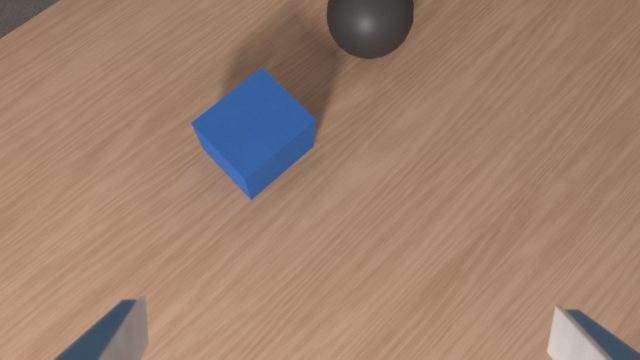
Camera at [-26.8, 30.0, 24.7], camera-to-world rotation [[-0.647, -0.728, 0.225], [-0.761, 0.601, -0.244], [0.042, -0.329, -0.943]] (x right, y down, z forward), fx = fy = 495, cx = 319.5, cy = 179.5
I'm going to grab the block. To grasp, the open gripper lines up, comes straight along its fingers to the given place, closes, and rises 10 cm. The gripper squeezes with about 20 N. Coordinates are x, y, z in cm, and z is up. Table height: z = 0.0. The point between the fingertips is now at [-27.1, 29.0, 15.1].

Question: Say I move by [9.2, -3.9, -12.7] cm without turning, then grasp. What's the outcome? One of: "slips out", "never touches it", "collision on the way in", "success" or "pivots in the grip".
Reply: success
